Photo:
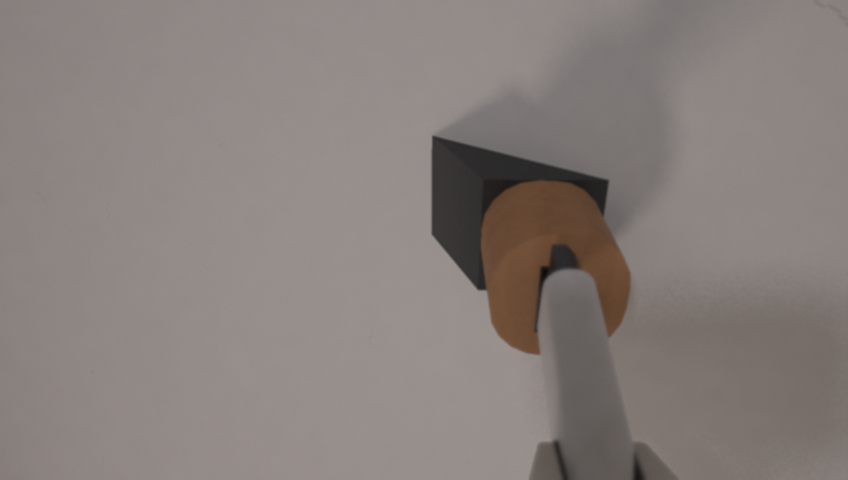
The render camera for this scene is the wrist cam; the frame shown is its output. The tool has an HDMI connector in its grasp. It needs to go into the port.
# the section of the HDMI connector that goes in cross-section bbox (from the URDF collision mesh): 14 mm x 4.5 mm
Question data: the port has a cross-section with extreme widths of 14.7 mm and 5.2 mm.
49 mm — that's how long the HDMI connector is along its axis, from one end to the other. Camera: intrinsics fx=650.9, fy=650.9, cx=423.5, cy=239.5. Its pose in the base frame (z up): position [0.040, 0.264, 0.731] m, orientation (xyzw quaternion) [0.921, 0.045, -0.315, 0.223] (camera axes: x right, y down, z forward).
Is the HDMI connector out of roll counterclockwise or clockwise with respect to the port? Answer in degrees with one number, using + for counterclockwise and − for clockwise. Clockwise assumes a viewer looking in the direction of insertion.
0
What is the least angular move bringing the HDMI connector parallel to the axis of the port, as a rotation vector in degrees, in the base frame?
[-6, 3, 5]
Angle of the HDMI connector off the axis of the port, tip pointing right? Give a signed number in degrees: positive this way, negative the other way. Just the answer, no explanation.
5
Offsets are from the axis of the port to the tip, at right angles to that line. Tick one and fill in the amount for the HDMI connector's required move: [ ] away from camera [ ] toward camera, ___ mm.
Away from camera, 7 mm
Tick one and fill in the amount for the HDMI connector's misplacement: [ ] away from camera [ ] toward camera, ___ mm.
Toward camera, 7 mm
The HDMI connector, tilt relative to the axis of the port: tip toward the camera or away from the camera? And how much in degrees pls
7° toward
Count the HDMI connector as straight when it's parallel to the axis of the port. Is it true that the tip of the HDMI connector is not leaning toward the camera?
No
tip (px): (559, 273)
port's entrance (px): (552, 300)
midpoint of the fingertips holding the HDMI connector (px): (589, 452)
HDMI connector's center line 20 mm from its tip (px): (572, 351)
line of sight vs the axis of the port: 35°
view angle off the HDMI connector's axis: 40°
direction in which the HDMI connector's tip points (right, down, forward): [0.06, -0.60, 0.80]
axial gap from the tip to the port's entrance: 2 mm
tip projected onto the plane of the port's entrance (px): (557, 266)
